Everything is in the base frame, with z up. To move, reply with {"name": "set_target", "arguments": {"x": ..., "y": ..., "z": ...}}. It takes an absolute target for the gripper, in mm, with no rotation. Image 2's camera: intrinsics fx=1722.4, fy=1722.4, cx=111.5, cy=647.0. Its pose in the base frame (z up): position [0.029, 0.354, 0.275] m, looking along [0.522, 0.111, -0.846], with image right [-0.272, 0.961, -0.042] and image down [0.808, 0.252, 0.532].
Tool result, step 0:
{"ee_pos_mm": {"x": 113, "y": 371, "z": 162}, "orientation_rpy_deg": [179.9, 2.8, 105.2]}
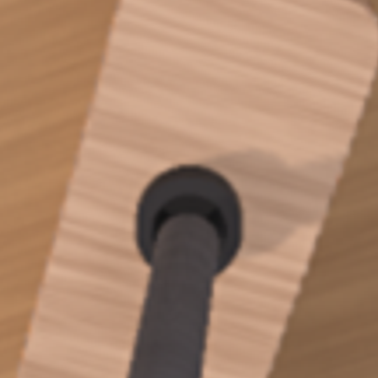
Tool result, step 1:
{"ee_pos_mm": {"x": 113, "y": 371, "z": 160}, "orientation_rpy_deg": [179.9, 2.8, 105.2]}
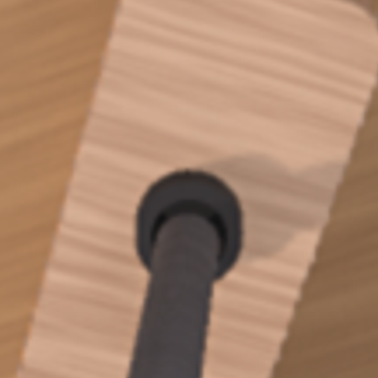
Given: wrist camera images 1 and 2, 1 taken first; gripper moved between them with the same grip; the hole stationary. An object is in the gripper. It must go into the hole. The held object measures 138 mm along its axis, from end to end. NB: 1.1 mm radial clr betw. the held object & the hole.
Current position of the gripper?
{"x": 113, "y": 371, "z": 160}
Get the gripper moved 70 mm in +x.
{"name": "set_target", "arguments": {"x": 183, "y": 371, "z": 160}}
